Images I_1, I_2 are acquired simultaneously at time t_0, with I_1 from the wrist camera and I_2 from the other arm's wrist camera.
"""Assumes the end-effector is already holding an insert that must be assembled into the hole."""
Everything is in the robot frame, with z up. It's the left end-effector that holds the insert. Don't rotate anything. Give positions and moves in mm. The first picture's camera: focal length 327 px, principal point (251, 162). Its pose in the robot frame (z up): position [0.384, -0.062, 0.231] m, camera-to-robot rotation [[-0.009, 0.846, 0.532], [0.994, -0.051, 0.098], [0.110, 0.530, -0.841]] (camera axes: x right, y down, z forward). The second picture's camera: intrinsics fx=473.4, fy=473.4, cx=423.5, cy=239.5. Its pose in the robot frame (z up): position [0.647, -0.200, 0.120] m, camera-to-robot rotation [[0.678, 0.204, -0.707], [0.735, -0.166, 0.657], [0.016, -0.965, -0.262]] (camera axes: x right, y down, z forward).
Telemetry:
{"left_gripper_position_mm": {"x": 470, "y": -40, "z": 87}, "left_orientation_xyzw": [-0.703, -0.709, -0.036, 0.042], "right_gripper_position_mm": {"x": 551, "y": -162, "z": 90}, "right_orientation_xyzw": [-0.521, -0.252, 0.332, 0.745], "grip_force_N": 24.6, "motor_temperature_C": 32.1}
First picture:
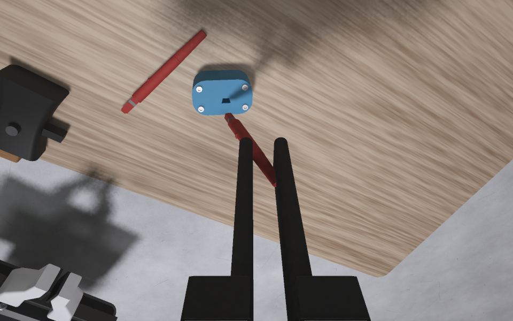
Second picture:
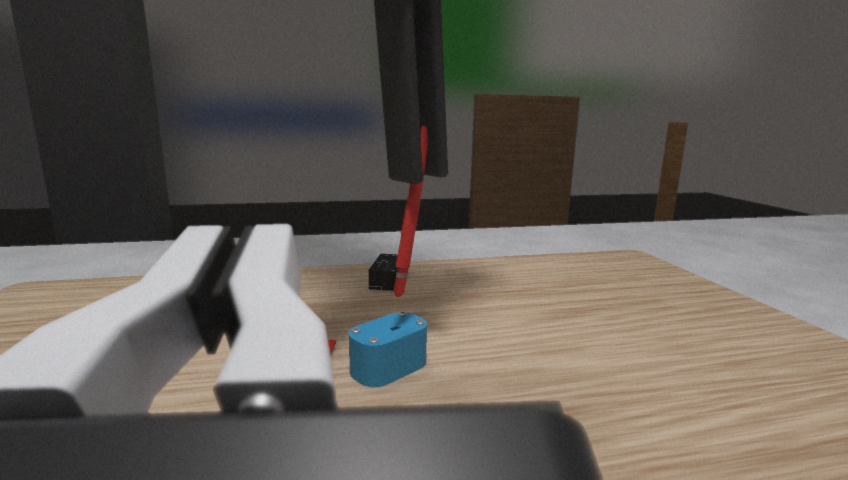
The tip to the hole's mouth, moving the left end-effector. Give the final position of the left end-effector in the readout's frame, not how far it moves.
{"x": 468, "y": -40, "z": 69}
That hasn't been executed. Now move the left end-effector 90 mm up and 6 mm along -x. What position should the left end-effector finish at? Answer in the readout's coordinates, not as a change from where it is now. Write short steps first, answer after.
Now at {"x": 470, "y": -40, "z": 87}
Move by {"x": -6, "y": 0, "z": 90}
x: 470 - 6 = 464
y: -40 + 0 = -40
z: 87 + 90 = 177
Final answer: {"x": 464, "y": -40, "z": 177}
